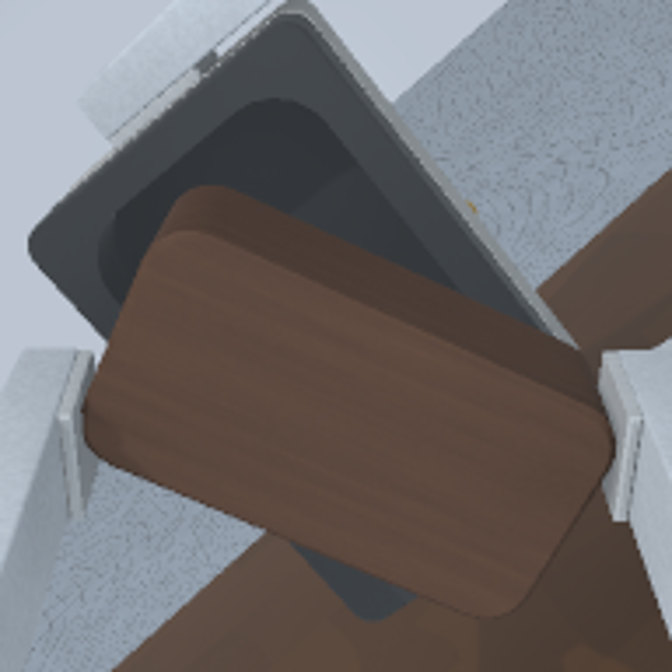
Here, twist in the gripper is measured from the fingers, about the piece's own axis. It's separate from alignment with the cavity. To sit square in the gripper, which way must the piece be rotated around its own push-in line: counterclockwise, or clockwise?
It must be rotated counterclockwise, by 24.6 degrees.

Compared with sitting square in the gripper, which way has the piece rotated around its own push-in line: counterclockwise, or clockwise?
It has rotated clockwise, by 24.6 degrees.

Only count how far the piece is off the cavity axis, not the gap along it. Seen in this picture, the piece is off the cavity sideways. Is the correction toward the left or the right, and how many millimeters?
Toward the left, 2.2 mm

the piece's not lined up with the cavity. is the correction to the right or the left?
to the left

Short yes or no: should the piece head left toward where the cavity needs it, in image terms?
Yes

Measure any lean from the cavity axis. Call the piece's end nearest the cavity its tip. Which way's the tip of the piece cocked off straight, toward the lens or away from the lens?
Toward

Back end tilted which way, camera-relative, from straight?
Away from the camera.

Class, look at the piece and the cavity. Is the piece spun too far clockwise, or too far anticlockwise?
anticlockwise

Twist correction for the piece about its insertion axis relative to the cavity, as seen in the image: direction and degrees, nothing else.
clockwise 26.3°

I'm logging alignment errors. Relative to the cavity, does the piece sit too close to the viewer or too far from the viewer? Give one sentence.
It sits too far from the viewer.

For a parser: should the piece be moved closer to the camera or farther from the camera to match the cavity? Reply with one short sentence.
It should be moved closer to the camera.

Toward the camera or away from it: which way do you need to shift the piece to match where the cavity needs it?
Toward
